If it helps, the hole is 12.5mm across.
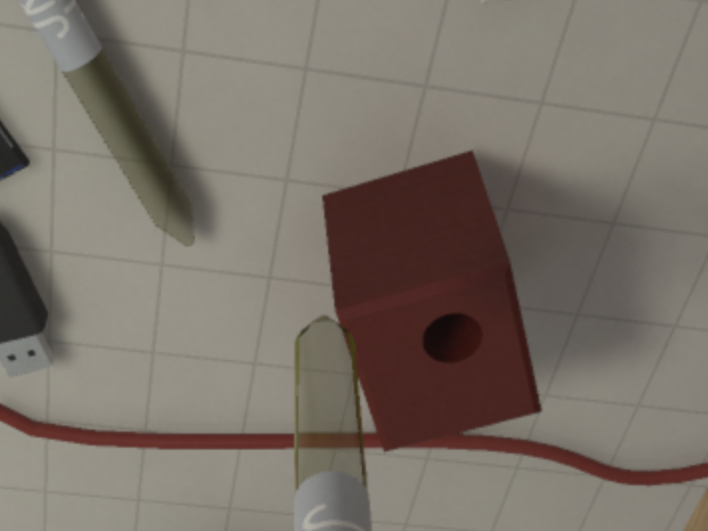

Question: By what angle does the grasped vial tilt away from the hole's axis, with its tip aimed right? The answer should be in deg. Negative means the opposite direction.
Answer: 1

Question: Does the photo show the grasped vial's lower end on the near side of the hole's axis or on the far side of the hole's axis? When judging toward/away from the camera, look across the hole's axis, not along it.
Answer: Near side

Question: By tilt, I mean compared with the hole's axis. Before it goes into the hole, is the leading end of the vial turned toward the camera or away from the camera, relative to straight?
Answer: away

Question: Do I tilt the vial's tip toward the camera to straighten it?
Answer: Yes.
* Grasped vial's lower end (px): (323, 321)
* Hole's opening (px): (452, 338)
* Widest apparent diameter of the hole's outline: 61 px
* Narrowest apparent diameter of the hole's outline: 48 px
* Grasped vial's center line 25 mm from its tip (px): (327, 403)
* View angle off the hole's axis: 37°
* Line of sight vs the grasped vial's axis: 29°
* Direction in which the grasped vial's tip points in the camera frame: [0.00, -0.59, 0.81]
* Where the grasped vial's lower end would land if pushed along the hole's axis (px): (313, 219)
